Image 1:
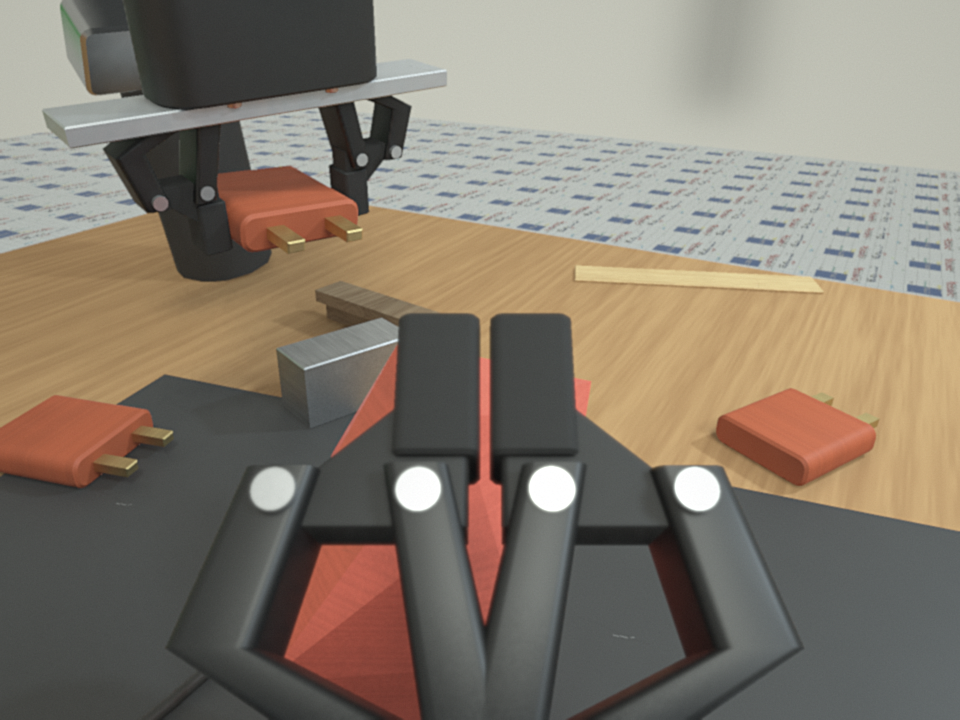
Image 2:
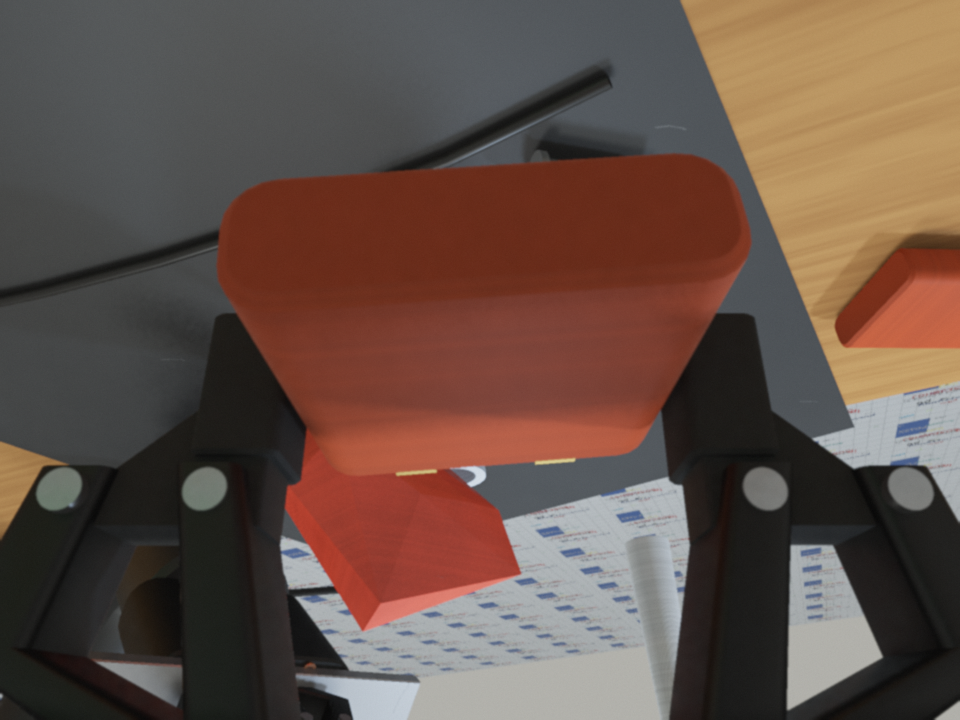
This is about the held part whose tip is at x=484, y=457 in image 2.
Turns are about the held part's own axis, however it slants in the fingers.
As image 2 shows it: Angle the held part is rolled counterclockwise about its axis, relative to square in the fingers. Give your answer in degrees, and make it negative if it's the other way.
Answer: 4.7
